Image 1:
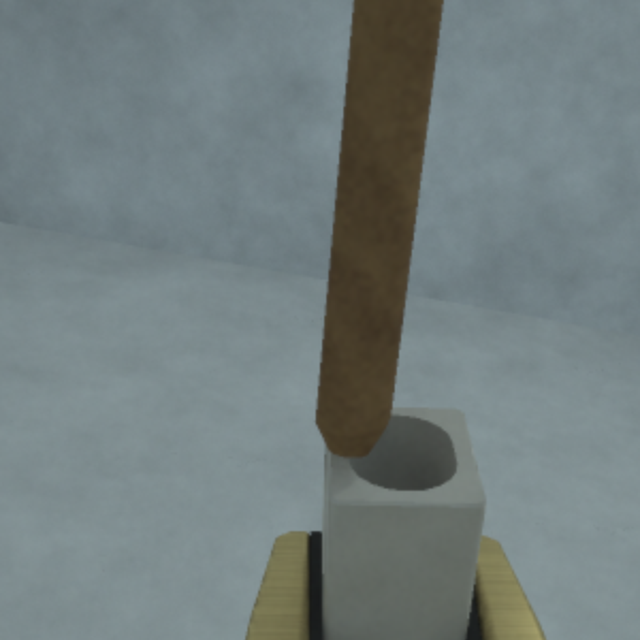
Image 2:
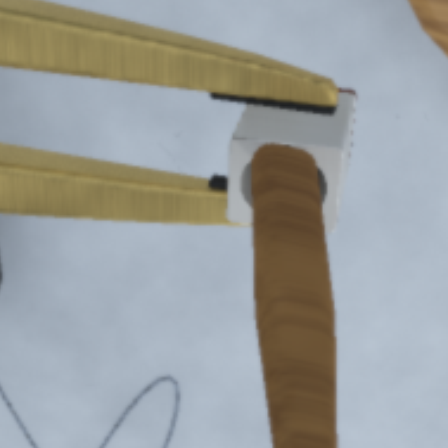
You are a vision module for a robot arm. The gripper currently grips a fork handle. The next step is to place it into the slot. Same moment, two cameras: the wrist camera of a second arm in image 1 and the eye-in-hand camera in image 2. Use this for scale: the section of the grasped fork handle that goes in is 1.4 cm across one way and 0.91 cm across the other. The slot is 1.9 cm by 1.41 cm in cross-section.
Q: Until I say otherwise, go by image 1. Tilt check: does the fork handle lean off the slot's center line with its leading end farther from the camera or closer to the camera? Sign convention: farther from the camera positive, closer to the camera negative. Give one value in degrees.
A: -10
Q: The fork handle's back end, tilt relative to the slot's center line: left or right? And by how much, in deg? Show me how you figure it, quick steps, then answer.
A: Leading end at (350, 445)
30 mm back along its center line: (376, 210)
If it were straight, that would be at (363, 219)
The difference has a component of 11.3 px right
At about 8.64 px/mm, that's 11.3 / 8.64 = 1.3 mm
Its back end leans asin(1.3 / 30) = 2° that way, so its leading end points left
So: 2° right
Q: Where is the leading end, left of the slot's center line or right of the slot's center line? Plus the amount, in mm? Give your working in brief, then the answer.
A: Leading end at (350, 445), slot at (401, 451)
Gap along the axis ≈ 0.8 mm
Pushed straight in, it lands at (350, 451)
Its miss has a component of 51.0 px left
Scale that way ≈ 7.61 px/mm
Offset = 51.0 / 7.61 = 6.7 mm
So: 6.7 mm left
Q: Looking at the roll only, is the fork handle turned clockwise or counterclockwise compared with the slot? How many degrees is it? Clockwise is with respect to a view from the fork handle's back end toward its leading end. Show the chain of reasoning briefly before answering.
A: Across its leading end, its midline runs from (330, 442) to (371, 449)
Matched to the slot, that would run from (330, 444) to (371, 447)
So it's rolled about 13° clockwise
So: 13° clockwise
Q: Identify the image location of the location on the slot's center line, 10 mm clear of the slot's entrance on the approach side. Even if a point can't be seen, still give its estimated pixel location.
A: (407, 383)
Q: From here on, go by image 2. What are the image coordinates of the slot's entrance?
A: (283, 186)
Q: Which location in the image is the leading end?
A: (283, 157)
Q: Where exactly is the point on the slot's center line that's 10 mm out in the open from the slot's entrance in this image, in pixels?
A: (277, 205)
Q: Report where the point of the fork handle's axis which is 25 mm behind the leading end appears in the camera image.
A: (287, 213)
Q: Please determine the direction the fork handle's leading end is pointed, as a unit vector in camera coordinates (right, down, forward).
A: [-0.02, -0.64, 0.76]
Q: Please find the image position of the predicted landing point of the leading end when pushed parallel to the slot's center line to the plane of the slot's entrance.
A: (284, 156)
